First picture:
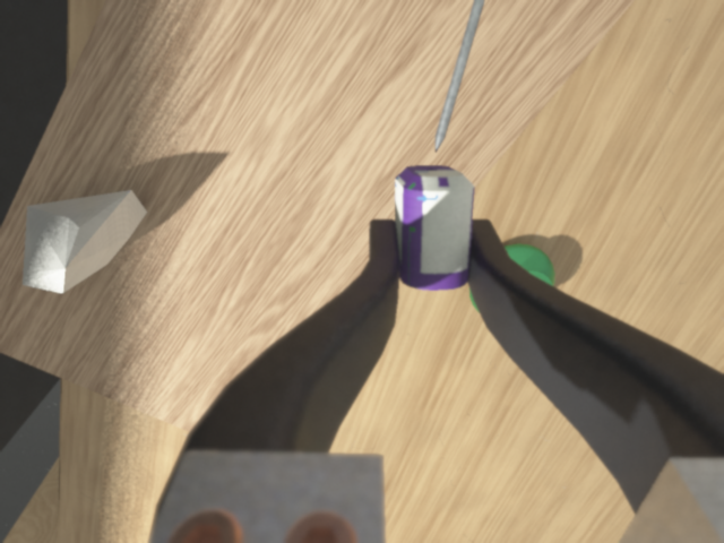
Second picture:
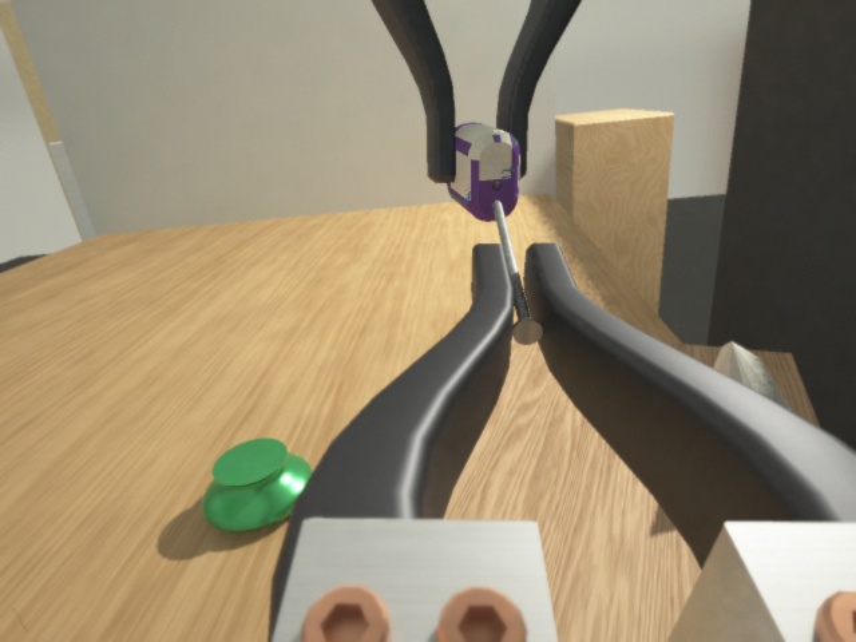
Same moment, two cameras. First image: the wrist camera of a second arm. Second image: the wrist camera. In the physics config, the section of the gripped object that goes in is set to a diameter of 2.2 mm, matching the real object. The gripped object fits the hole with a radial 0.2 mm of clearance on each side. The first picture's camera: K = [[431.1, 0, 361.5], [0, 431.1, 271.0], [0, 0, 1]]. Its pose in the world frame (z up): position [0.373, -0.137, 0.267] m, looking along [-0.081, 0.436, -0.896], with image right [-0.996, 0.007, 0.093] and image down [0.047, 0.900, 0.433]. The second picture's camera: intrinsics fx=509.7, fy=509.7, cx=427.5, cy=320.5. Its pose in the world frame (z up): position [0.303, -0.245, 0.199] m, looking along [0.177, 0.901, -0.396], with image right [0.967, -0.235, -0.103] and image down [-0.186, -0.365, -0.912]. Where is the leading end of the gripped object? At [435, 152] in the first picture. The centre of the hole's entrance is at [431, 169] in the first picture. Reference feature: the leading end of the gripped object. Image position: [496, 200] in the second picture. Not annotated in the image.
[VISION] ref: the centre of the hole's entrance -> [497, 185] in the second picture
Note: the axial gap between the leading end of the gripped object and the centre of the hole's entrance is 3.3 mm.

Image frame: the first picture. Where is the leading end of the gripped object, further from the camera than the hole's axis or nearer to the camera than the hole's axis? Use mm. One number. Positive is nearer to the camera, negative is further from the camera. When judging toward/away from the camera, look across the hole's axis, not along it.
-3.2
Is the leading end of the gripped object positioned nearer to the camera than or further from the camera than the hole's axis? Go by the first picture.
further
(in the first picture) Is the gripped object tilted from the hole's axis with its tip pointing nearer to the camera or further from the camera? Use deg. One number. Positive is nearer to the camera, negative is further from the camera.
9.1
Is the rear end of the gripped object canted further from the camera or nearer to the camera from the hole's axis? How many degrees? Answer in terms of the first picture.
further, 9.1°
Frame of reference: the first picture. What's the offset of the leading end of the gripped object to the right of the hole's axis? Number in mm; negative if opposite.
0.8
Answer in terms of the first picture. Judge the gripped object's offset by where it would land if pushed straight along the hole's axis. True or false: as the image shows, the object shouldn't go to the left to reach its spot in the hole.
False
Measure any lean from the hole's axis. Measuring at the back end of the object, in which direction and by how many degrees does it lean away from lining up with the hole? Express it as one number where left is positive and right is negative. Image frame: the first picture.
-14.1°
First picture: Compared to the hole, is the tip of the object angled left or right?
Left.
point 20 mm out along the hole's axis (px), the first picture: [435, 65]
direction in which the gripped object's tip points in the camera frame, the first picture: [-0.25, 0.94, 0.23]
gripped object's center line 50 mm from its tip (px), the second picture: [520, 302]
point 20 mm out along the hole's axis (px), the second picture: [528, 205]
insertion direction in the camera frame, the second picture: [-0.24, -0.45, 0.86]
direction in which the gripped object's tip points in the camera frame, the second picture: [0.03, -0.56, 0.83]
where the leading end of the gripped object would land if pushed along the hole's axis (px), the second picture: [491, 197]
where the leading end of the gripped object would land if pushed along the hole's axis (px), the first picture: [434, 167]
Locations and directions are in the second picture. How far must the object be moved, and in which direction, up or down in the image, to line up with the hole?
3.0 mm up
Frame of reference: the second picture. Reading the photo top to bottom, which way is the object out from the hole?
Toward the bottom
